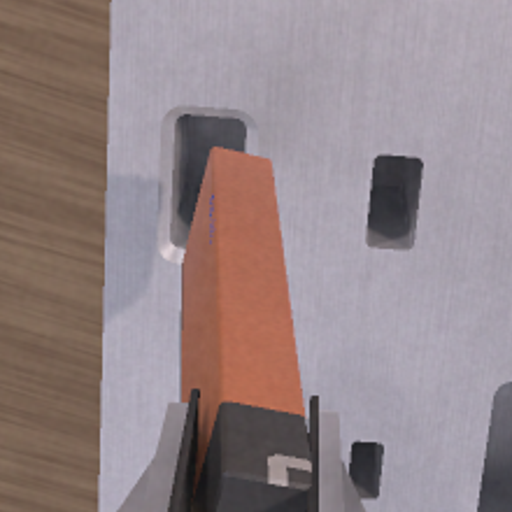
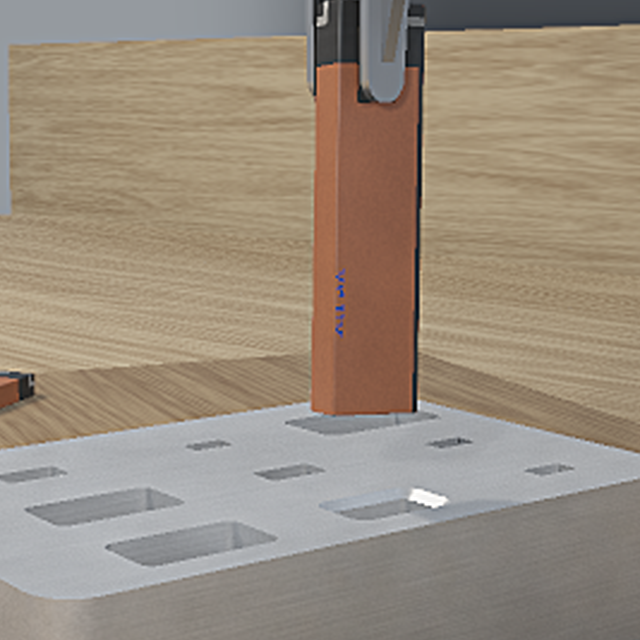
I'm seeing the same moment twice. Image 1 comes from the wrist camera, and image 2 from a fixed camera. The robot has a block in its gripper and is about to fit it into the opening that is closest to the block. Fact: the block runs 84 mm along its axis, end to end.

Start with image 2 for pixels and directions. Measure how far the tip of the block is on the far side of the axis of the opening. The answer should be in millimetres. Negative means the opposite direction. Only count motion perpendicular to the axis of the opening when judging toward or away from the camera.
+1.3
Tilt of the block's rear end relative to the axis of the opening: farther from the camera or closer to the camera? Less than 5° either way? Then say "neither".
Farther
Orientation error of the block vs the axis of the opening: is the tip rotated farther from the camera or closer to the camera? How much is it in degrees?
7° closer
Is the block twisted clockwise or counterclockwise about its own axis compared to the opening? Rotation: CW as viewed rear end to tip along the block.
Clockwise
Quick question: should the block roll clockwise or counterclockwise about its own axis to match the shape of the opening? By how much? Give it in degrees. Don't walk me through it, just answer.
10° counterclockwise
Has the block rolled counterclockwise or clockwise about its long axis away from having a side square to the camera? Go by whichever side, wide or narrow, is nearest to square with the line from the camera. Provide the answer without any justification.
Counterclockwise
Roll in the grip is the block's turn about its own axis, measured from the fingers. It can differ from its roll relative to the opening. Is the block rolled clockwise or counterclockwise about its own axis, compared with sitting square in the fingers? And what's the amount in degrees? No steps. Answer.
12° clockwise
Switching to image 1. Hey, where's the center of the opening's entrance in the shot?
(206, 188)
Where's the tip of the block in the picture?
(226, 214)
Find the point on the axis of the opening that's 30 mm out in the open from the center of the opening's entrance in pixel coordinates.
(191, 254)
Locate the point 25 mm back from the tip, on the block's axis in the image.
(230, 290)
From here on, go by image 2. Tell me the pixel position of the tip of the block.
(363, 412)
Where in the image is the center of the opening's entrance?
(384, 503)
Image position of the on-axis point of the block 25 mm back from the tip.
(366, 292)
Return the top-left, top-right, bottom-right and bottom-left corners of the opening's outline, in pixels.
(324, 505), (405, 488), (444, 501), (362, 518)
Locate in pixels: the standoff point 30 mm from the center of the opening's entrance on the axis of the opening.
(387, 361)
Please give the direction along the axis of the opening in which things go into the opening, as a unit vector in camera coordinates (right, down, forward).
[0.01, 0.99, 0.16]
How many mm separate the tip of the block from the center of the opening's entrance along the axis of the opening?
18.9 mm
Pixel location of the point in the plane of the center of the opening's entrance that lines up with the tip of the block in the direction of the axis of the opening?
(362, 500)
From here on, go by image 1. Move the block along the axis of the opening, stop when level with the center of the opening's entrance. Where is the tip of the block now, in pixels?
(233, 175)
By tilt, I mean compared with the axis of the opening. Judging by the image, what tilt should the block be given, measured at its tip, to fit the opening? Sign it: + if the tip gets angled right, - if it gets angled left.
5°
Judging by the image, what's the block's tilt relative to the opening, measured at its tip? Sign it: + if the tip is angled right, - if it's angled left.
-5°
